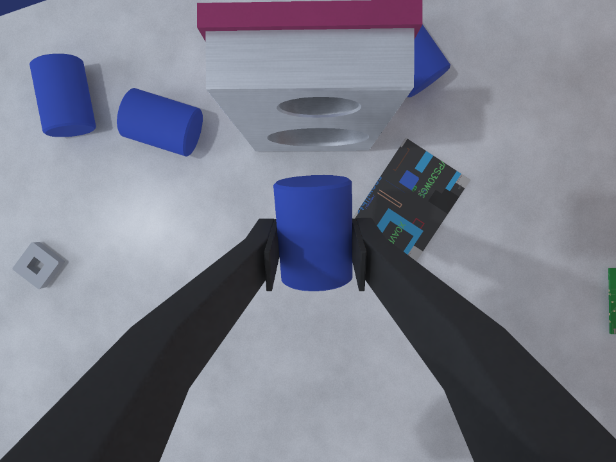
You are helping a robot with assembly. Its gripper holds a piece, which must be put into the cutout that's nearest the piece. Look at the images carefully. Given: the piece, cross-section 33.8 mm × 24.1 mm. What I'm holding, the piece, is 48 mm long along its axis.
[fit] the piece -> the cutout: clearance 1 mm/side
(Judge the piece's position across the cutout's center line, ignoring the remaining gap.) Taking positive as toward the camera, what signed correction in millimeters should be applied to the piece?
-7.3 mm

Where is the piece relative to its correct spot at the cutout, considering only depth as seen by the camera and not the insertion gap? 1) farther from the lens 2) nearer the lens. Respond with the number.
2

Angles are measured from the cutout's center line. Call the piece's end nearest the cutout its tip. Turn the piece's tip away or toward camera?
away

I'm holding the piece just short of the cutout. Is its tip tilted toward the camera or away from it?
Toward the camera.
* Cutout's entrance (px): (318, 108)
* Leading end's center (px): (312, 180)
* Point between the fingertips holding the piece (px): (315, 235)
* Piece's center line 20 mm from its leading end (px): (314, 224)
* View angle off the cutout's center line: 72°
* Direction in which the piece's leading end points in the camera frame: [-0.05, -0.93, -0.36]
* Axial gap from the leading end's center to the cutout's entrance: 33.2 mm
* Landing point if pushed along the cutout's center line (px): (312, 102)
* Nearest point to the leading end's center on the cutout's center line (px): (319, 182)
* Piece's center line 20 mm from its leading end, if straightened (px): (312, 227)
